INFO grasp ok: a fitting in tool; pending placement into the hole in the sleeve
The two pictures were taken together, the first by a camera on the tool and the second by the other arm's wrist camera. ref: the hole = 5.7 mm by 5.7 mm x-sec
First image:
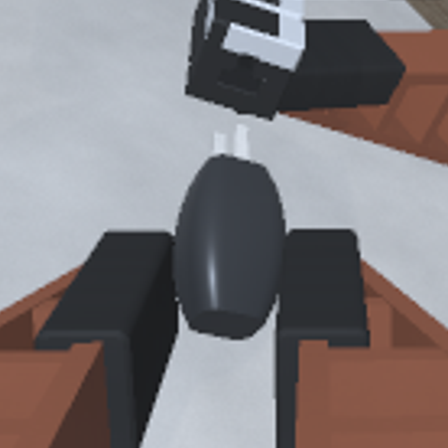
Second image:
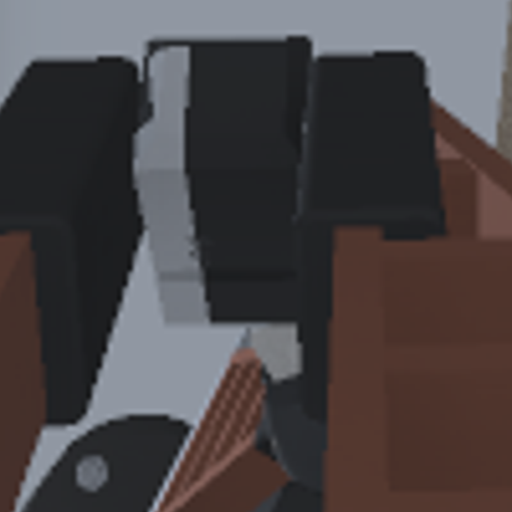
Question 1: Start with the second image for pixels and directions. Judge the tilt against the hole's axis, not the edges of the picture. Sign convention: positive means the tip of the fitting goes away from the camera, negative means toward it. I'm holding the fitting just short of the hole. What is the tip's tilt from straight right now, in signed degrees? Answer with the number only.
8
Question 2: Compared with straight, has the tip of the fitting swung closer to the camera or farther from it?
farther
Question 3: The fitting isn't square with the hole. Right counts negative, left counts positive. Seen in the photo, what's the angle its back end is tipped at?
-17°
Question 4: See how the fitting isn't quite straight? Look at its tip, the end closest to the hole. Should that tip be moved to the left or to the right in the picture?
Right
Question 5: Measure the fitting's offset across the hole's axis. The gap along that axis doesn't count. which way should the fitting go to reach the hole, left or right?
left
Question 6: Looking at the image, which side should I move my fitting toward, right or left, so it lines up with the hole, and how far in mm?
Left, 1.9 mm
